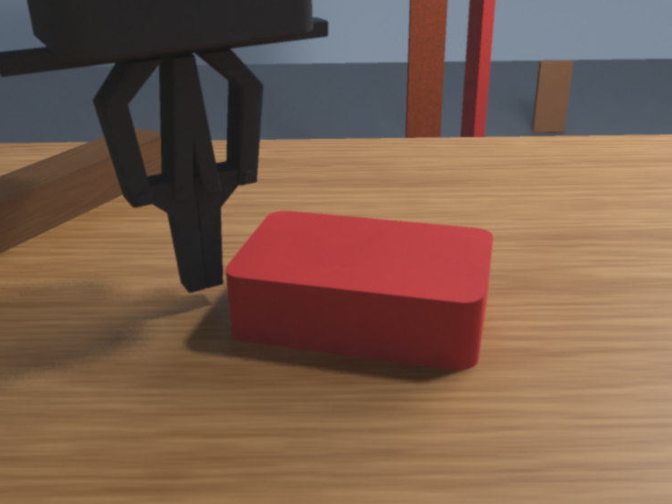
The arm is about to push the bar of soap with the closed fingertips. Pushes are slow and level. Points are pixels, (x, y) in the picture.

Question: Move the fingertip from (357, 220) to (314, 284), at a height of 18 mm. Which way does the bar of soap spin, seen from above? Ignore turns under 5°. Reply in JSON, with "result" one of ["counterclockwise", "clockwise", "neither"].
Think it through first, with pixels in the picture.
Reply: In the picture, it goes mostly down.
The center of mass is at (364, 282). Projected to the push's height, it's at (364, 273).
The push's line passes left of the center of mass.
Pushing down, left of the center of mass, turns it counterclockwise.
Answer: {"result": "counterclockwise"}
